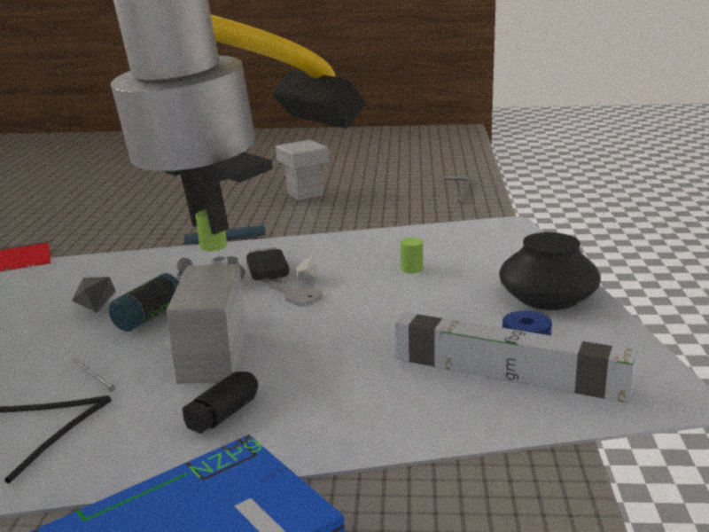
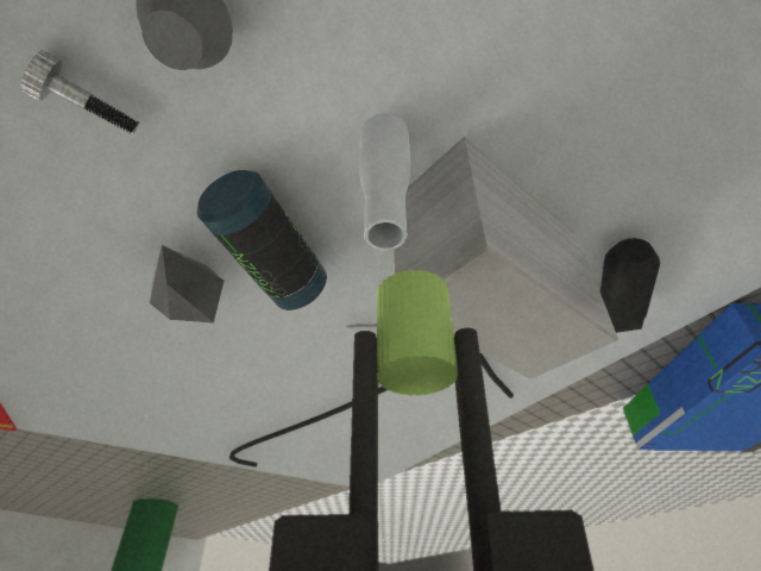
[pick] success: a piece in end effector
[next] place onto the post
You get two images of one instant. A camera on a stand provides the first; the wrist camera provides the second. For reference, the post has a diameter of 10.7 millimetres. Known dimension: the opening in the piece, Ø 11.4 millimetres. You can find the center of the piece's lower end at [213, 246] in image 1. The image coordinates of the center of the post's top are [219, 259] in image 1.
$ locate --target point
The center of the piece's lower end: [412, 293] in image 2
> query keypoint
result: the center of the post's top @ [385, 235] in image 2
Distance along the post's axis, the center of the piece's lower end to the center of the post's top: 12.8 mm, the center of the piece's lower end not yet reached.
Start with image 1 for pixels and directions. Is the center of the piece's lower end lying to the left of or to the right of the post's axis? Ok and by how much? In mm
left, 3 mm

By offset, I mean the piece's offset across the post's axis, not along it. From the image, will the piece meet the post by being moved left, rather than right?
No

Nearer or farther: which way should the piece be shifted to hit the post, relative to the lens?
Farther

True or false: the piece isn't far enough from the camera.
True

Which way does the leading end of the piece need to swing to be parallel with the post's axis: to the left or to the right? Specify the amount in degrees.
0°

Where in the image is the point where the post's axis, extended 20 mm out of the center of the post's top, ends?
[215, 230]

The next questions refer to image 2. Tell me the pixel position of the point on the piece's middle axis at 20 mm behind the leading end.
[416, 366]

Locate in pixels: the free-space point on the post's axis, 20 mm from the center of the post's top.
[385, 299]

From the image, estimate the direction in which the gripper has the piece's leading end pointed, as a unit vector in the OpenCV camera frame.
[-0.01, -0.77, 0.64]

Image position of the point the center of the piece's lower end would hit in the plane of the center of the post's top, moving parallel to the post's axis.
[410, 254]

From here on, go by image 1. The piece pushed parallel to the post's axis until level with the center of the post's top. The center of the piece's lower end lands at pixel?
[215, 264]

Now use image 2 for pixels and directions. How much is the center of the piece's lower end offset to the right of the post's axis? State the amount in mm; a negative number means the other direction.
6

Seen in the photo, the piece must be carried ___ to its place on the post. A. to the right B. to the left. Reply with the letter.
B
